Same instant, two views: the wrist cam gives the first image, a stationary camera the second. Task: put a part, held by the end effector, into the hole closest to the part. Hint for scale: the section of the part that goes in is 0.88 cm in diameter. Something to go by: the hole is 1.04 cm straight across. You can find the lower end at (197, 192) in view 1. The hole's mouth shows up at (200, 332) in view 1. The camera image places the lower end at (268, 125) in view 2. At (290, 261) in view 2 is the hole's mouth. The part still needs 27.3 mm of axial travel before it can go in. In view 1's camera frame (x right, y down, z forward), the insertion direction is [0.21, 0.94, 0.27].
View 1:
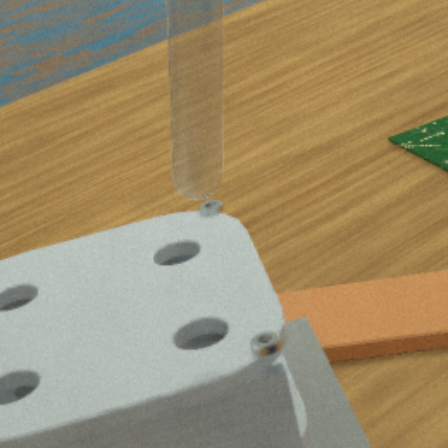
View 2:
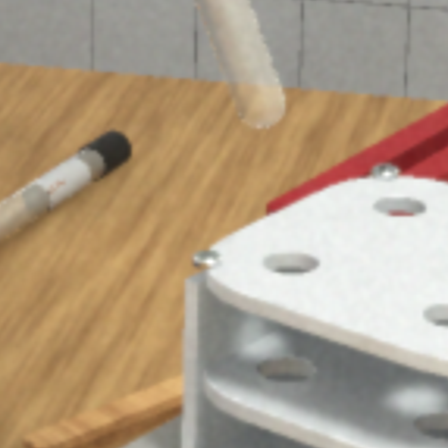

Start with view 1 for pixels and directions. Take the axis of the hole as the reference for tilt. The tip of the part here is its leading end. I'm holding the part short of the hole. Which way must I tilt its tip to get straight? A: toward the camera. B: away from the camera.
A

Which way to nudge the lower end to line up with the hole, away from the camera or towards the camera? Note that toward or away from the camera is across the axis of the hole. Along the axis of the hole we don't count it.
away

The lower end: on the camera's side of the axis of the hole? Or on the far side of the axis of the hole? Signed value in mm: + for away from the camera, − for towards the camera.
-1.7

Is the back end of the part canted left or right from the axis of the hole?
right

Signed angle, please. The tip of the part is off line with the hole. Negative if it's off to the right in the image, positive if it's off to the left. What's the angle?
9°
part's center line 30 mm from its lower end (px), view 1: (195, 50)
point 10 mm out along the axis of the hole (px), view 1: (188, 284)
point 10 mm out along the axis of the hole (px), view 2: (292, 210)
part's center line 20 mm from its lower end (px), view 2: (229, 19)
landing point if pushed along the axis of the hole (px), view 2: (264, 268)
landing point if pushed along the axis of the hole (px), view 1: (230, 329)

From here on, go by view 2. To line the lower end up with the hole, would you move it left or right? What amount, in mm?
right, 4.7 mm

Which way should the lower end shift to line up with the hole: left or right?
right
